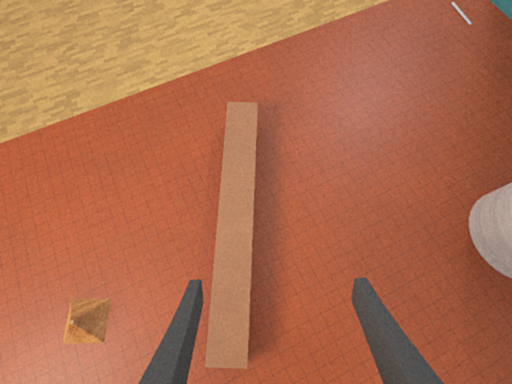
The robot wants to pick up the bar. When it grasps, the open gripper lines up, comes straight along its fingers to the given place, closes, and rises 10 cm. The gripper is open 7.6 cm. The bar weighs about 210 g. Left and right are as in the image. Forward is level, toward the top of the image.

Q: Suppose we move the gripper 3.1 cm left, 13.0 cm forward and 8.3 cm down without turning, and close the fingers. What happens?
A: The fingers miss it, and close on air.
